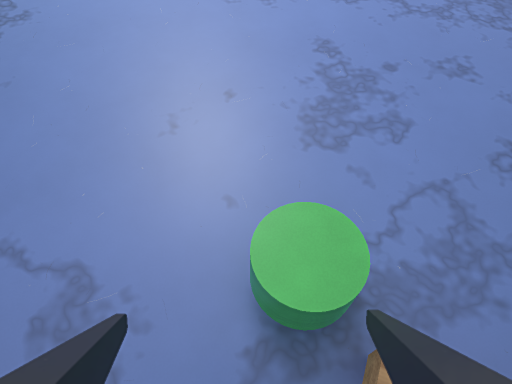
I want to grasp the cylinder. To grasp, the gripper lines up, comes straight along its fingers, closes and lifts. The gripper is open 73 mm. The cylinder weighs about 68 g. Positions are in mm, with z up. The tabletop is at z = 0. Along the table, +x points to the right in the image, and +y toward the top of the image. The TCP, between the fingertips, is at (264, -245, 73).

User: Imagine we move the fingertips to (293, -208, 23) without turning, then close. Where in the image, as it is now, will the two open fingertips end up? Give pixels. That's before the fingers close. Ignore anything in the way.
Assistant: (233, 271) and (384, 269)

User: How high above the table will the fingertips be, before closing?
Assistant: 23 mm

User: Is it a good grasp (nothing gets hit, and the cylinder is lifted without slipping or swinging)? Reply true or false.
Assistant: true
